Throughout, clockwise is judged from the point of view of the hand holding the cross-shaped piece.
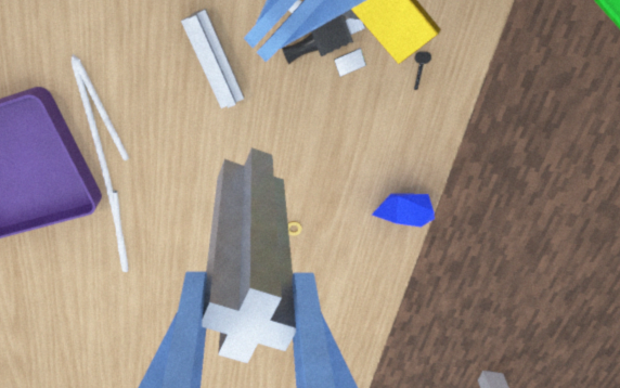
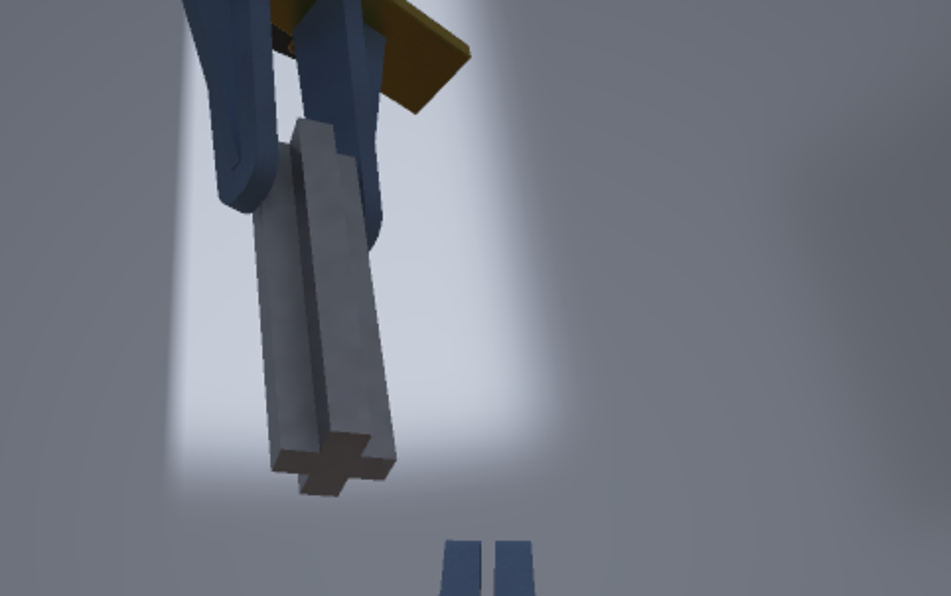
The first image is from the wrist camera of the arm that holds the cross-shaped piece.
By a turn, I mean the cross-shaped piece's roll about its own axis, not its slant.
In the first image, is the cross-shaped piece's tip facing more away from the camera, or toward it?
Away
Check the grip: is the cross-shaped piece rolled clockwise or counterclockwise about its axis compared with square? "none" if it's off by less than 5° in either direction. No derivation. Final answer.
Clockwise
